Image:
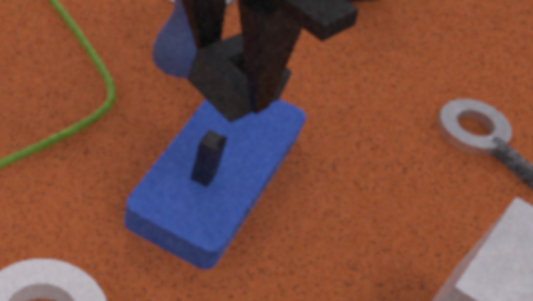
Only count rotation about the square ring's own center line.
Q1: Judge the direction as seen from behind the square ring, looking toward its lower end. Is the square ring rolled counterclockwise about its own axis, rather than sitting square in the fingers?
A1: yes

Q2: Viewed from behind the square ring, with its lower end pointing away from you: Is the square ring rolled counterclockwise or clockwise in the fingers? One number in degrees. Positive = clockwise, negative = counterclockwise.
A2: -7.5
